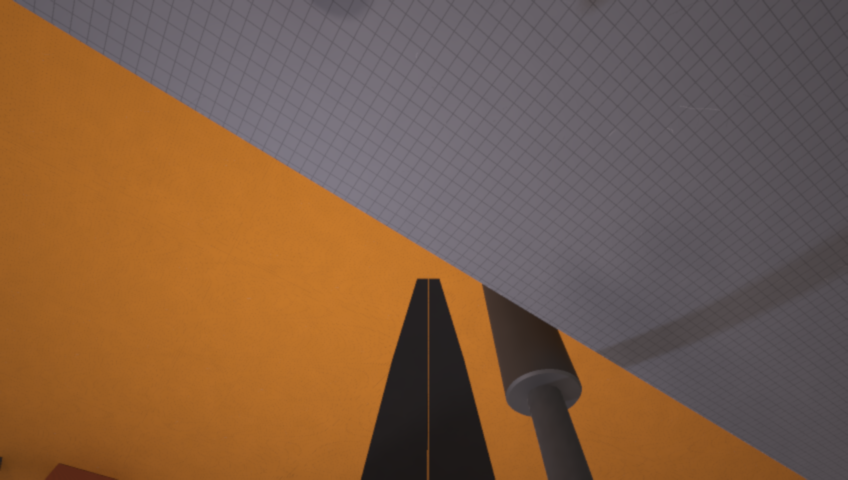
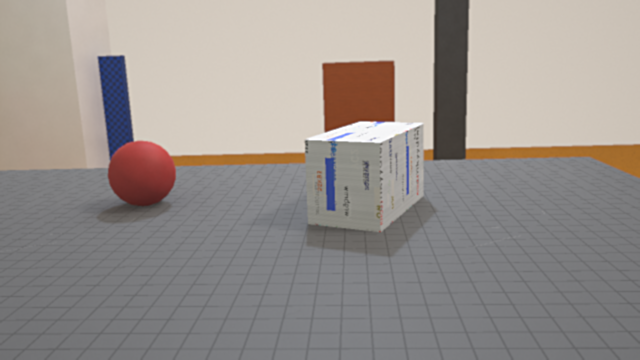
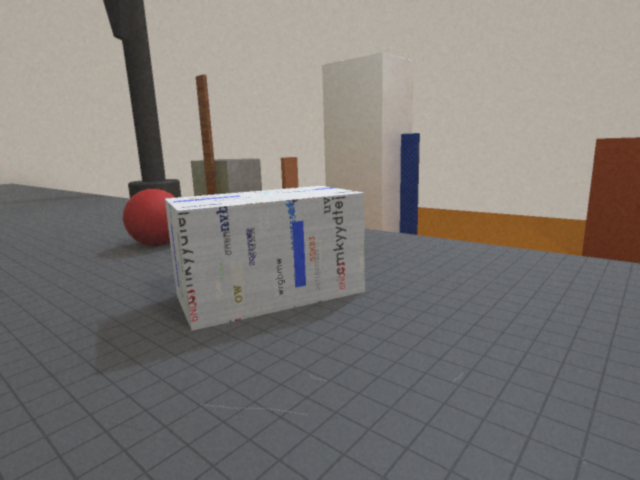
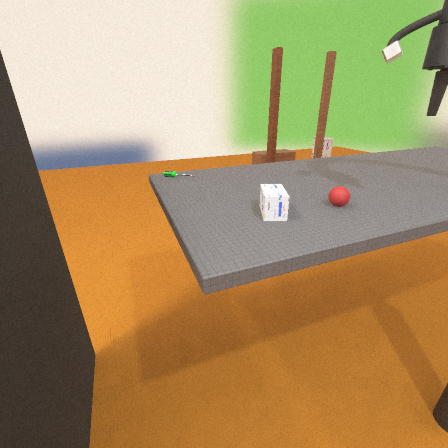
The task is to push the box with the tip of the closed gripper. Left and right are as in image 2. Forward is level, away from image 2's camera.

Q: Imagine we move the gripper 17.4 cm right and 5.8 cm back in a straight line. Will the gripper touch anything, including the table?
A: No
